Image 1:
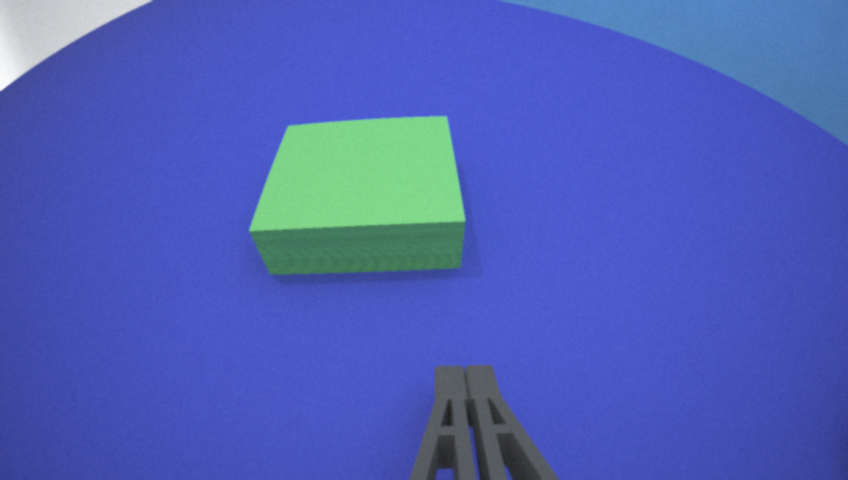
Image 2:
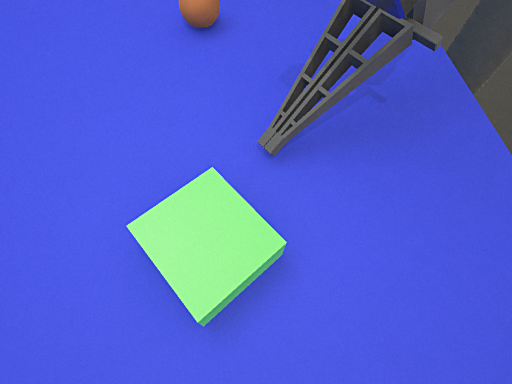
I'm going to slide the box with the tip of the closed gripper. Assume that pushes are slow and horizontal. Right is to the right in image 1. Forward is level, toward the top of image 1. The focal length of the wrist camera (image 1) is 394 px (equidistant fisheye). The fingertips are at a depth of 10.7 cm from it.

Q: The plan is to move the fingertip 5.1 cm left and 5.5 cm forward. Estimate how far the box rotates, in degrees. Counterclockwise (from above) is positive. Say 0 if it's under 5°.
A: -14
